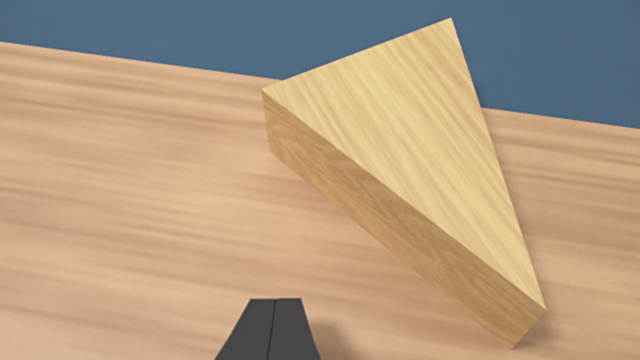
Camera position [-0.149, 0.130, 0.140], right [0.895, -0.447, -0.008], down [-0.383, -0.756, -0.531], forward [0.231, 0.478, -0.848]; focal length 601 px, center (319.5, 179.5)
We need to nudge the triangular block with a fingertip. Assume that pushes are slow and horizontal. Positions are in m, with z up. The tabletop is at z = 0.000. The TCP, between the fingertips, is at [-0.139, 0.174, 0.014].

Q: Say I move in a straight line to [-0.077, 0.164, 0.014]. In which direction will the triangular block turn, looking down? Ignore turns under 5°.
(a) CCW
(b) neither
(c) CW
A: a

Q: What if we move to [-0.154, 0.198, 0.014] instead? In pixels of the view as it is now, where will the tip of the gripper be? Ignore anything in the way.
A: [176, 256]
